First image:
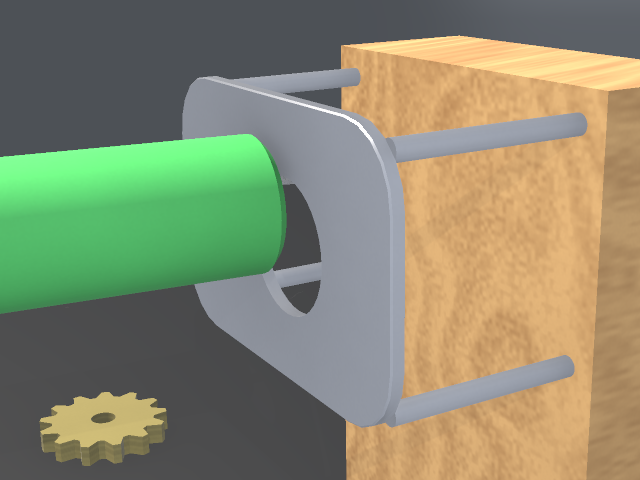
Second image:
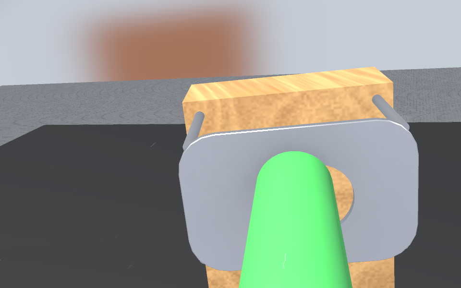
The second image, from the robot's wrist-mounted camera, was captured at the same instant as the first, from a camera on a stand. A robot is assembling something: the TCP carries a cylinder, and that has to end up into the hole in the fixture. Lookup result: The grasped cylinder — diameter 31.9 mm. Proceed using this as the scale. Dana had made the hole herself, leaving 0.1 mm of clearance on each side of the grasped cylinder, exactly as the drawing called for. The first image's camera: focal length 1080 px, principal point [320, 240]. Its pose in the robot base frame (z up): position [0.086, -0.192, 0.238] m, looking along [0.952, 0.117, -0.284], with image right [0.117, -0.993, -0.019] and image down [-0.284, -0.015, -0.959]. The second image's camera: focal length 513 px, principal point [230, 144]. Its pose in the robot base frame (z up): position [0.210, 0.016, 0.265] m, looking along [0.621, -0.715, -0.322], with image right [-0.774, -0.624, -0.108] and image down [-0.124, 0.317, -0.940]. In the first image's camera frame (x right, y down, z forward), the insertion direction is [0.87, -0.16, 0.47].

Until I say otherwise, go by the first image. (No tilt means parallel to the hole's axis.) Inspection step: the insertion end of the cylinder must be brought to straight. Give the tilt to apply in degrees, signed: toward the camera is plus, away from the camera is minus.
-4°
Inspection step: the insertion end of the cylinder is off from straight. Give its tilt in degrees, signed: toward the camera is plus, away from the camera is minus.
4°
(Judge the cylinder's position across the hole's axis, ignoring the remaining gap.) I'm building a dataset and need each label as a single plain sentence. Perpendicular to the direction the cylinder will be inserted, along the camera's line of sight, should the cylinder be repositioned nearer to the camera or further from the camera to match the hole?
It should be repositioned nearer to the camera.
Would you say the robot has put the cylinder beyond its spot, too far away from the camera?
Yes
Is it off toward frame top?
Yes
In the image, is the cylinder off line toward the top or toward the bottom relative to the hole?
Toward the top
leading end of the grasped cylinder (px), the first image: [261, 203]
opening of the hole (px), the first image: [285, 246]
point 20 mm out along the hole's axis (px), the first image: [203, 261]
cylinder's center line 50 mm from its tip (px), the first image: [40, 230]
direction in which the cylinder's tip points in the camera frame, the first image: [0.90, -0.13, 0.41]
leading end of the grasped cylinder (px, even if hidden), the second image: [294, 185]
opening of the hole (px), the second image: [316, 199]
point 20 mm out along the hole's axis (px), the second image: [322, 221]
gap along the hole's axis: 1.1 mm
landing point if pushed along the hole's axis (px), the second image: [294, 183]
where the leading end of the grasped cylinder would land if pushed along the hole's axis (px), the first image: [266, 202]
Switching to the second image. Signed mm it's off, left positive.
7.8 mm
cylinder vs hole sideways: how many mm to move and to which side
7.8 mm, right
